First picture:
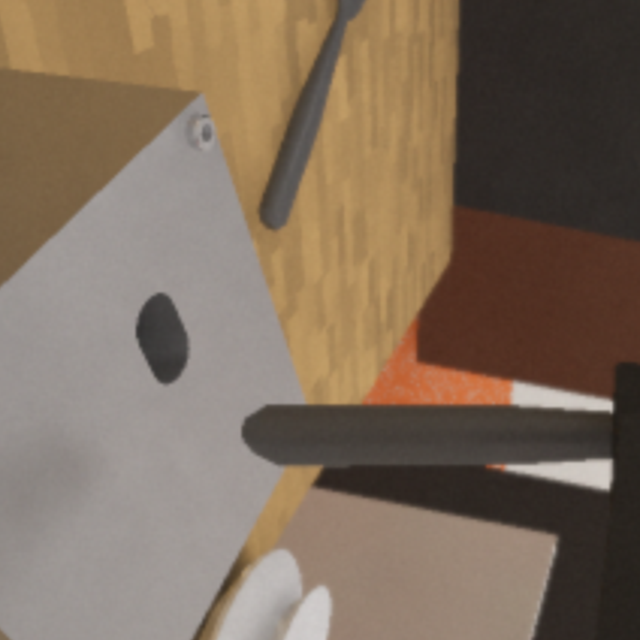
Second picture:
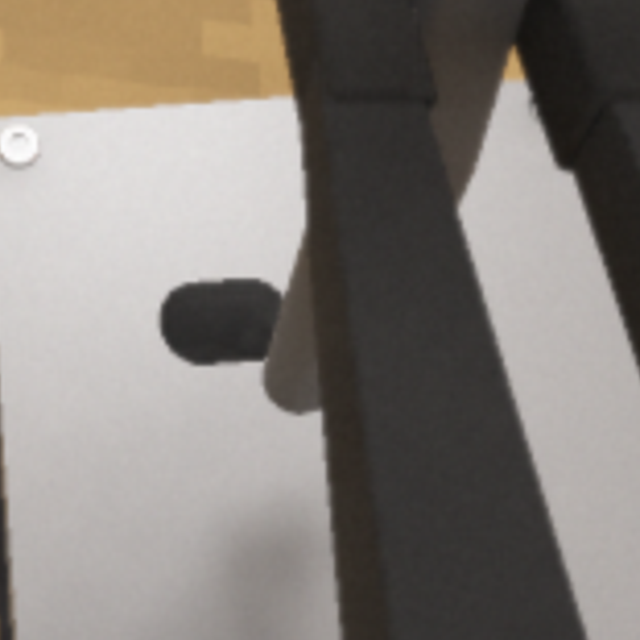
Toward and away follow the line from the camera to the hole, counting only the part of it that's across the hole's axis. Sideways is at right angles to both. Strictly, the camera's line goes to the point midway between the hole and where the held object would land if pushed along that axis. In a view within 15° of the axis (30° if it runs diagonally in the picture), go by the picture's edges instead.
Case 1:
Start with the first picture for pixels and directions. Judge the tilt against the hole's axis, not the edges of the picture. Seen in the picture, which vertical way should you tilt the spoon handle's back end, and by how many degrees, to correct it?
Down, 8°
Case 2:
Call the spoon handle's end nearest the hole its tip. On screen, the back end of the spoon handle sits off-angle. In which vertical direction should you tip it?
Down
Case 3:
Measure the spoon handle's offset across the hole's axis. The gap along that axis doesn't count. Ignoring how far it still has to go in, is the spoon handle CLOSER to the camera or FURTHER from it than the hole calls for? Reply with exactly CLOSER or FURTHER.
CLOSER
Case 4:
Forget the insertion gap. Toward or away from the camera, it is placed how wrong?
Too much toward the camera
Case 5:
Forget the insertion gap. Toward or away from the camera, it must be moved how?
Away from the camera
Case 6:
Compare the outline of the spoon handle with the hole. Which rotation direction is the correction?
Clockwise
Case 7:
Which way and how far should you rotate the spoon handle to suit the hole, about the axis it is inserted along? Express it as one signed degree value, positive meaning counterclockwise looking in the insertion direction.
-15°
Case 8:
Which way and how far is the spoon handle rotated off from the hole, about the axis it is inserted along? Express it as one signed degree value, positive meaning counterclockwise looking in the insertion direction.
+15°
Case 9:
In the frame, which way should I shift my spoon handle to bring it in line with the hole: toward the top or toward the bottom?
top
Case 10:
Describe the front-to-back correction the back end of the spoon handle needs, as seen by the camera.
Leaning toward the camera
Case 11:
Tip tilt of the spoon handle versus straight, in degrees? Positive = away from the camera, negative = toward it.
-6°
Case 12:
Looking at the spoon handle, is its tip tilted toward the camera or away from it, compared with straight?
toward
